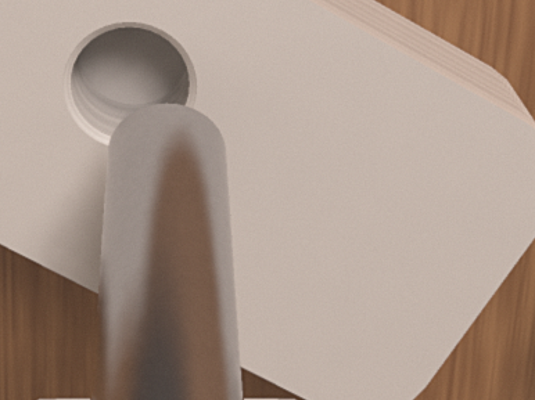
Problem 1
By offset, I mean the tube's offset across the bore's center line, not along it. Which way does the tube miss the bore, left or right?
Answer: right

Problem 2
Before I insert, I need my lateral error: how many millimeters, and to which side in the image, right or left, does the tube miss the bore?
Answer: 4.9 mm, right

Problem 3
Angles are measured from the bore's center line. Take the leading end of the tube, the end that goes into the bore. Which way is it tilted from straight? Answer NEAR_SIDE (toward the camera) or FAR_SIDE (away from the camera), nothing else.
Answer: NEAR_SIDE

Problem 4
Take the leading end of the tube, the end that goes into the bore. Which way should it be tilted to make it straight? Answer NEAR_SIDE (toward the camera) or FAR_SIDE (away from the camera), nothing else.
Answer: FAR_SIDE

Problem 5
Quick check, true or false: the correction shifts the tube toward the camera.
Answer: True
